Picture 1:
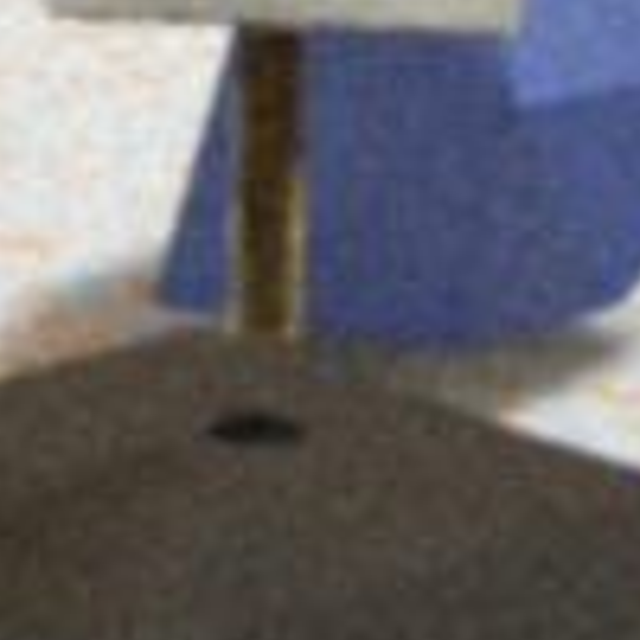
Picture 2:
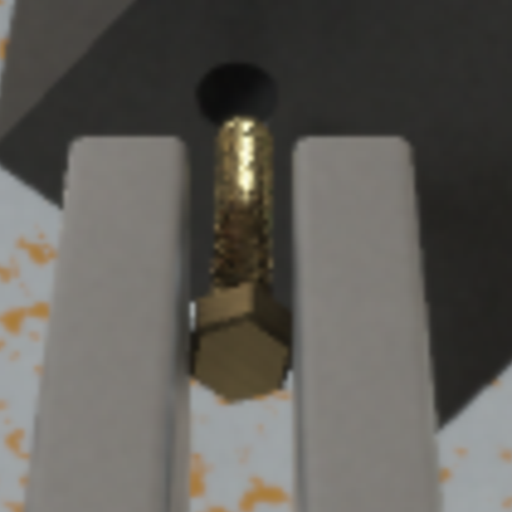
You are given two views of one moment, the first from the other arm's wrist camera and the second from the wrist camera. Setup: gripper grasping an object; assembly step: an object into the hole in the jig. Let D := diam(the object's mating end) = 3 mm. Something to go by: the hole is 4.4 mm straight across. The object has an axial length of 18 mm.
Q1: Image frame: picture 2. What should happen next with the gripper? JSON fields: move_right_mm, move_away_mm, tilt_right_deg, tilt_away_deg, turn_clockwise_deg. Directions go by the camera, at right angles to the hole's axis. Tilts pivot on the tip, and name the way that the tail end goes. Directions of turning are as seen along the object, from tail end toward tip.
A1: {"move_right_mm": -0.4, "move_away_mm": 0.3, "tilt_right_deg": 0, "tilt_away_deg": 0, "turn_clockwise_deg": 0}
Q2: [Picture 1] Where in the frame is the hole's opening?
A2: [254, 427]
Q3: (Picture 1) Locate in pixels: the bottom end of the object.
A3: [263, 328]
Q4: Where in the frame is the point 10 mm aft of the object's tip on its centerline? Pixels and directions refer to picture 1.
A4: [270, 91]
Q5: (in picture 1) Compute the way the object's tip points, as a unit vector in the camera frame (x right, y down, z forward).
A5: [-0.02, 0.95, 0.31]
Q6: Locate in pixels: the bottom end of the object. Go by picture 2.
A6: [244, 140]
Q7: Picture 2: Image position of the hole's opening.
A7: [237, 98]
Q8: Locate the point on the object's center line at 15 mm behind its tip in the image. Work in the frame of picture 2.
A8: [241, 317]
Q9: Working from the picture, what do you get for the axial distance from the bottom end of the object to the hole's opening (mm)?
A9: 4 mm
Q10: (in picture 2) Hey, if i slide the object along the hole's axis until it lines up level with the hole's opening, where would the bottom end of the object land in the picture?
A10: [245, 94]
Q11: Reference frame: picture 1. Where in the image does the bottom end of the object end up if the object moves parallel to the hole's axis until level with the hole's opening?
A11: [260, 431]
